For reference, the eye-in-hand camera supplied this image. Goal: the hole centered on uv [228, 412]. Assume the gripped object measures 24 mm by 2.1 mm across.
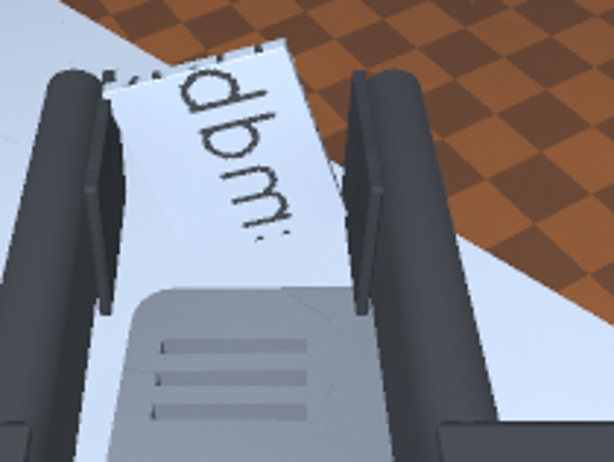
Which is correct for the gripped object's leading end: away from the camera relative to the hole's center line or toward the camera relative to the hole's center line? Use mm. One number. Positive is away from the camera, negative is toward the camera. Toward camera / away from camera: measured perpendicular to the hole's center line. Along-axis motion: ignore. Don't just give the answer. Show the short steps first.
Bottom at (266, 233), hole at (228, 412)
Gap along the axis ≈ 33.2 mm
Pushed straight in, it lands at (283, 373)
Its miss has a component of 29.3 px away from the camera
Scale that way ≈ 5.62 px/mm
Offset = 29.3 / 5.62 = 5.2 mm
Final answer: +5.2

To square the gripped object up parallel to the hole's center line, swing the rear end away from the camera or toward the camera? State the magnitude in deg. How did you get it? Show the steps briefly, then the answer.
If it were straight, the gripped object would be seen about 42° from end-on
It's seen about 44° from end-on
Its rear end leans 44 - 42 = 2° away from the camera, so its bottom points toward the camera
Final answer: toward, 2°

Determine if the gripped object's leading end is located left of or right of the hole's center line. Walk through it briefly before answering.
Bottom at (266, 233), hole at (228, 412)
Gap along the axis ≈ 33.2 mm
Pushed straight in, it lands at (283, 373)
Its miss has a component of 59.6 px right
Scale that way ≈ 6.28 px/mm
Offset = 59.6 / 6.28 = 9.5 mm
Final answer: right

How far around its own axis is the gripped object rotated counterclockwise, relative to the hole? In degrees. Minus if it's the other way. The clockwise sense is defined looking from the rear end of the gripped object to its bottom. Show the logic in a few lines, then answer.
Across its bottom, its midline runs from (187, 251) to (348, 215)
Matched to the hole, that would run from (187, 246) to (349, 219)
So it's rolled about 4° counterclockwise
Final answer: +4

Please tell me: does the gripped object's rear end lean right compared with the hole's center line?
no

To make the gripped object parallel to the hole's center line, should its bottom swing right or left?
left

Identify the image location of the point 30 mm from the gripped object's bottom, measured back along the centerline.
(197, 77)

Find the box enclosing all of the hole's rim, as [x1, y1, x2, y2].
[150, 404, 307, 420]

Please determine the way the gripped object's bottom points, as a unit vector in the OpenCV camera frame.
[0.31, 0.78, 0.55]

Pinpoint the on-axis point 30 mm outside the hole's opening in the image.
(206, 287)

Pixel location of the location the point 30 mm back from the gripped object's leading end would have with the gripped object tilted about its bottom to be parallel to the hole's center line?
(247, 69)

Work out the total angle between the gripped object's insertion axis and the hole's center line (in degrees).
12°
